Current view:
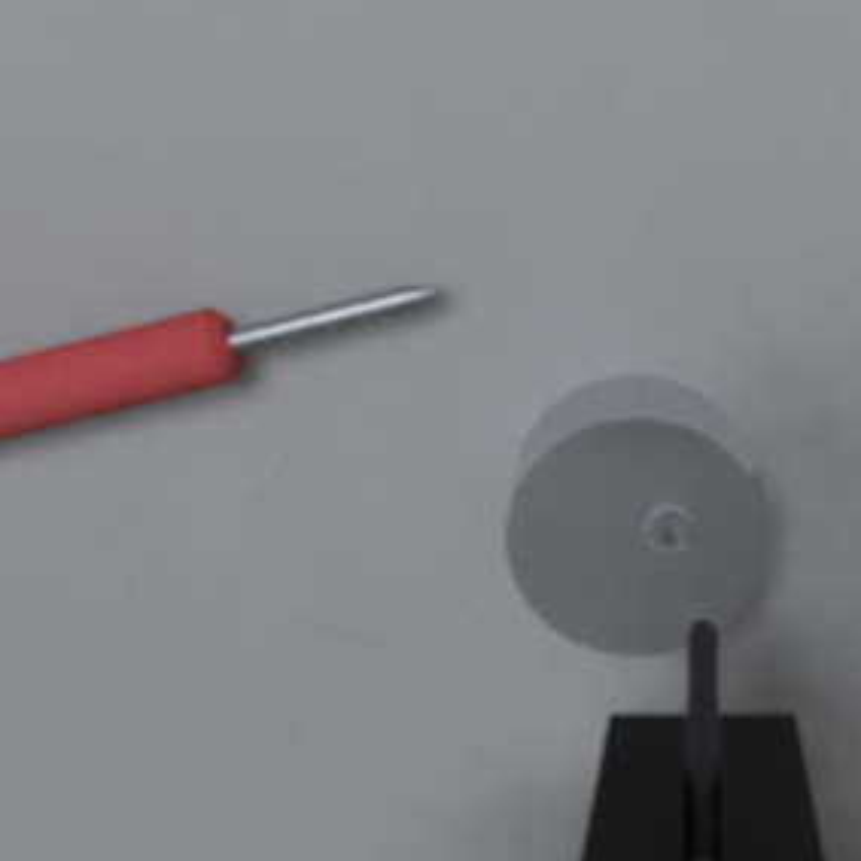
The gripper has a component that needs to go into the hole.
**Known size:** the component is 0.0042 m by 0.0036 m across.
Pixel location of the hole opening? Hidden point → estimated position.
(669, 532)

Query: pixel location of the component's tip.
(702, 630)

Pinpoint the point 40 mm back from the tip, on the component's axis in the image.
(702, 828)

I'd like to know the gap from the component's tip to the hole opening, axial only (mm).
39 mm

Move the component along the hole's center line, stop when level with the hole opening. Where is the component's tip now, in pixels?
(687, 511)

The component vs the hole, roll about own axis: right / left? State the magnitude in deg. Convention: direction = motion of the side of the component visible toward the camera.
Can't tell exactly from this view: probably between 10° left and 22° right. I'd look again from closer, or from another side.

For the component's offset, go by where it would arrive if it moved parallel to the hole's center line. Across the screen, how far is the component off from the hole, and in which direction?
3 mm to the right

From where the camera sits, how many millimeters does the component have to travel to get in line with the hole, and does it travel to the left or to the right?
3 mm, to the left

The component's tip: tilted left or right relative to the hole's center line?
Right

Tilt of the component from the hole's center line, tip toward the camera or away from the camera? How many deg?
Toward, 4°

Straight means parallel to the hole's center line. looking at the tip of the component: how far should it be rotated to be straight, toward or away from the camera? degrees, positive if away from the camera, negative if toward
+4°

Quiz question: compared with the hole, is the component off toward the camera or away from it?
Toward it

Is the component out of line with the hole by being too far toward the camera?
Yes

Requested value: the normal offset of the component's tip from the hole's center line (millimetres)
5 mm
